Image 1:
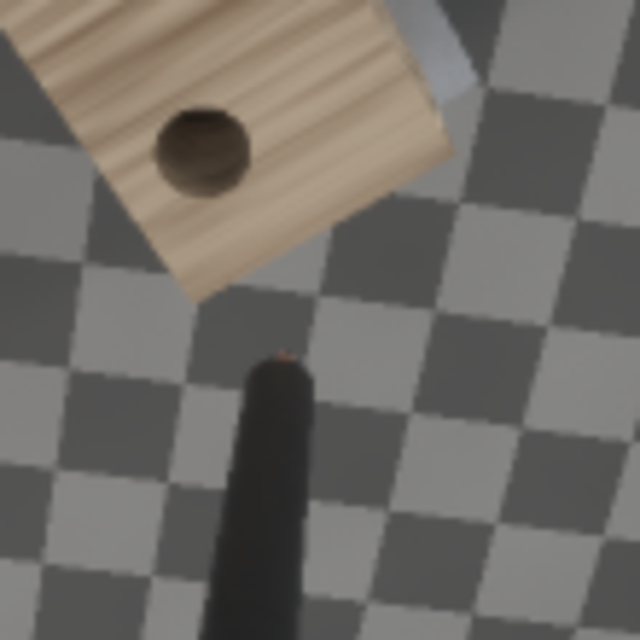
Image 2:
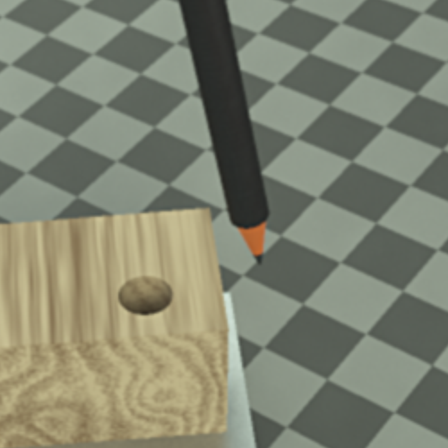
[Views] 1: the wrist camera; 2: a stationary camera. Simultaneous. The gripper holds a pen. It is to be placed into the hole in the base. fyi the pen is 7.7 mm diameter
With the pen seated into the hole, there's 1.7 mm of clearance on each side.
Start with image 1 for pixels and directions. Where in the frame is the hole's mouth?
(203, 153)
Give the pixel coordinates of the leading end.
(284, 353)
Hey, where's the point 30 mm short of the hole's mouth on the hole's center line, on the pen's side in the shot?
(207, 257)
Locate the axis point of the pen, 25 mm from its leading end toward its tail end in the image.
(274, 427)
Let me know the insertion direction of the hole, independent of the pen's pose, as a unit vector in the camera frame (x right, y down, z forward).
[-0.03, -0.45, 0.89]
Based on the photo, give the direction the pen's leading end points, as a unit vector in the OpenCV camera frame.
[0.06, -0.30, 0.95]
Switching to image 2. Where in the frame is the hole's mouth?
(145, 295)
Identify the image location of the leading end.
(259, 262)
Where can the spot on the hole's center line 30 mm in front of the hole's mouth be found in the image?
(141, 184)
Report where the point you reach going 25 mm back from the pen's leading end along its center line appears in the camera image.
(239, 169)
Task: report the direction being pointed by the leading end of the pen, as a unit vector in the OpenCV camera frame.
[0.25, 0.66, 0.71]
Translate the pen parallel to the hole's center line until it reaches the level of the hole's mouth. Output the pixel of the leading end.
(258, 298)
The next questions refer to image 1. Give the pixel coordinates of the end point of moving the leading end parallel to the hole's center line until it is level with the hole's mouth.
(279, 317)
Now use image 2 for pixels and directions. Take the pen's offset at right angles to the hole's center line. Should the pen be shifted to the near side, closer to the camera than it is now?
No
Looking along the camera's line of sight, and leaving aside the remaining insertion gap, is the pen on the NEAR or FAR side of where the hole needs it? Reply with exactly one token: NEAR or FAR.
NEAR
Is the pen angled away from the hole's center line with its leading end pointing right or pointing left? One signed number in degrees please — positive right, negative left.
10
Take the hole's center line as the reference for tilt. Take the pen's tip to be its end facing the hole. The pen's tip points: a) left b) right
b
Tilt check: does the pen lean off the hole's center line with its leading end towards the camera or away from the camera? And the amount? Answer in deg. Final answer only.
1° away
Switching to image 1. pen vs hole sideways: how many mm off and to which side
7 mm, right
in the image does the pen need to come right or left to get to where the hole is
left
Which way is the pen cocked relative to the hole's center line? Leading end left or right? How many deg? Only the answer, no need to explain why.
5° right
